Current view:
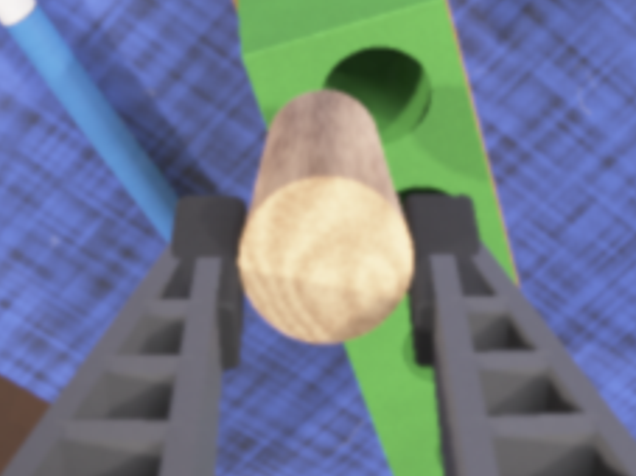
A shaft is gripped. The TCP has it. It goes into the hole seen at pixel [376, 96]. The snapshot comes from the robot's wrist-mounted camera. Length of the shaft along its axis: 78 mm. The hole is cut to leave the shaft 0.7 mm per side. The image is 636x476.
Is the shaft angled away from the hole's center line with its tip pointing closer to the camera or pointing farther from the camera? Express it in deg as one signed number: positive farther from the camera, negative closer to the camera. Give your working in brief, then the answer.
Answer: Tip at (322,145)
50 mm back along its center line: (324,207)
If it were straight, that would be at (356,330)
The difference has a component of 111.8 px closer to the camera
At about 6.09 px/mm, that's 111.8 / 6.09 = 18.4 mm
Its tail end leans asin(18.4 / 50) = 22° that way, so its tip points farther from the camera
So: 22

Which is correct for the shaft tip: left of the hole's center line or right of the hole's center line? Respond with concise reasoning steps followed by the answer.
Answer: Tip at (322,145), hole at (376,96)
Gap along the axis ≈ 14.5 mm
Pushed straight in, it lands at (315,104)
Its miss has a component of 61.2 px left
Scale that way ≈ 5.64 px/mm
Offset = 61.2 / 5.64 = 10.9 mm
So: left
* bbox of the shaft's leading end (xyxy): [267, 90, 378, 199]
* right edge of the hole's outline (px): (431,84)
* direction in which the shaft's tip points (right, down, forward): [-0.05, -0.12, 0.99]
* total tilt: 22°
